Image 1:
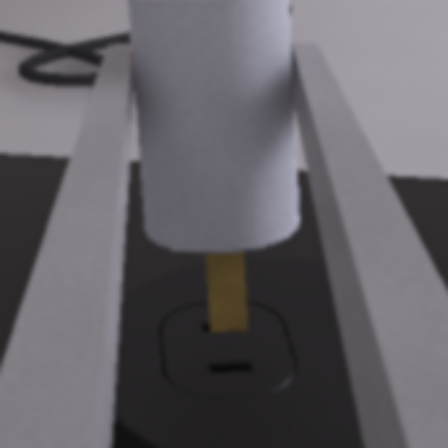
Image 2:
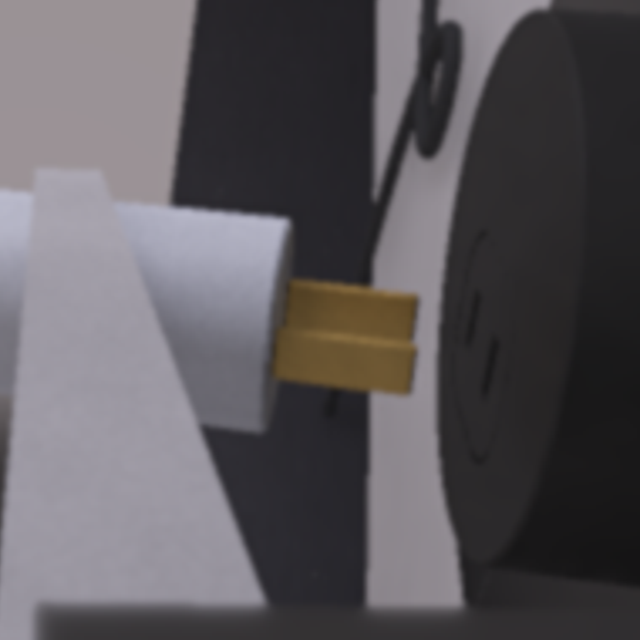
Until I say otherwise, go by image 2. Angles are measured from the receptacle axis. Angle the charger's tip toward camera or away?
away
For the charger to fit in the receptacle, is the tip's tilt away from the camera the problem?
No
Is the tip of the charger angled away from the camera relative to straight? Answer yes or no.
no
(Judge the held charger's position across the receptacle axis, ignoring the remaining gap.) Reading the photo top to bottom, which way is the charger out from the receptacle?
Toward the bottom
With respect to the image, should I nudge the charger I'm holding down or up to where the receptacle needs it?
up
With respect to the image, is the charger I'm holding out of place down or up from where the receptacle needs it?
down
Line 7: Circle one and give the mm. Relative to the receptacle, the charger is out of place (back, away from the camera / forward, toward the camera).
Forward, toward the camera, 2.0 mm
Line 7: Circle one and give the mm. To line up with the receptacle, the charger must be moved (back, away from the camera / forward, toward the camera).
Back, away from the camera, 2.0 mm
